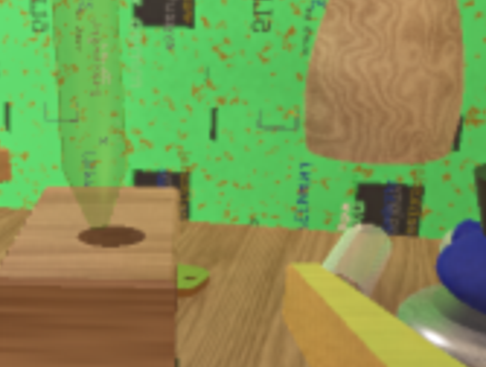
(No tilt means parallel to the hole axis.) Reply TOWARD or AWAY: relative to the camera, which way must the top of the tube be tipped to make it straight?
TOWARD
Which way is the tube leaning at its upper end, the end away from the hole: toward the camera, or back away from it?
Back away from it
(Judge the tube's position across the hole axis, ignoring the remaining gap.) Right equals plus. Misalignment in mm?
-3 mm
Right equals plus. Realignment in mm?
3 mm
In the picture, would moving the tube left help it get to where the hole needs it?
No
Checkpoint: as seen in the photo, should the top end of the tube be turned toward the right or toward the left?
right
